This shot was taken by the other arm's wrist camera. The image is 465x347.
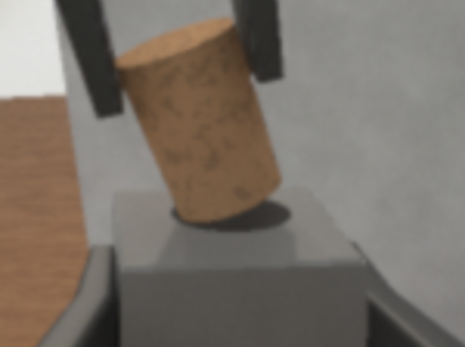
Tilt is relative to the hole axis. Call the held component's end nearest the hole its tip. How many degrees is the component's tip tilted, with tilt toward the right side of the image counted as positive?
20°
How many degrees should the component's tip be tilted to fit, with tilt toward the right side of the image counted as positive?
-20°
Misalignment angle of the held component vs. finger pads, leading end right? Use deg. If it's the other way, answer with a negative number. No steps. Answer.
8
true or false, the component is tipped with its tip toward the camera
false
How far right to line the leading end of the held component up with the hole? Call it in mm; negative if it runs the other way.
0.1
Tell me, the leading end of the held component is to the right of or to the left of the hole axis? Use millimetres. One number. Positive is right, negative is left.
-0.1
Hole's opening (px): (230, 212)
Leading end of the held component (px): (230, 195)
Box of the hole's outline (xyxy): [170, 194, 291, 232]
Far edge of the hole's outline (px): (230, 194)
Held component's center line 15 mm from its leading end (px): (199, 111)
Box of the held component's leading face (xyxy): [179, 170, 281, 221]
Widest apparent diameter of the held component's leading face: 108 px
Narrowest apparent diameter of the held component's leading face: 36 px
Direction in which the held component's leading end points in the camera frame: [0.34, 0.93, 0.14]
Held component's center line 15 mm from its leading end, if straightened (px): (230, 104)
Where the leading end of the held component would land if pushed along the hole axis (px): (230, 216)
